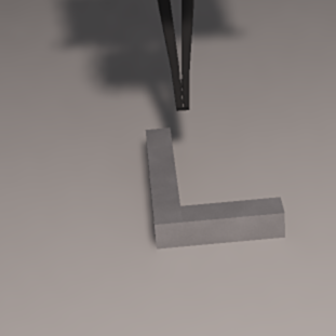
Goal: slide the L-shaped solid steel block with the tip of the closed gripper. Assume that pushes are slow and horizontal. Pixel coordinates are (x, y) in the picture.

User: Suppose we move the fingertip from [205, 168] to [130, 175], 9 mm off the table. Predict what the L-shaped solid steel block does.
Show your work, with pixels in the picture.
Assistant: In the picture, it goes mostly left.
The center of mass is at [187, 197].
The push's line passes above the center of mass.
Pushing left, above the center of mass, turns it counterclockwise.
Answer: It slides, and turns counterclockwise by about 30° (seen from above).
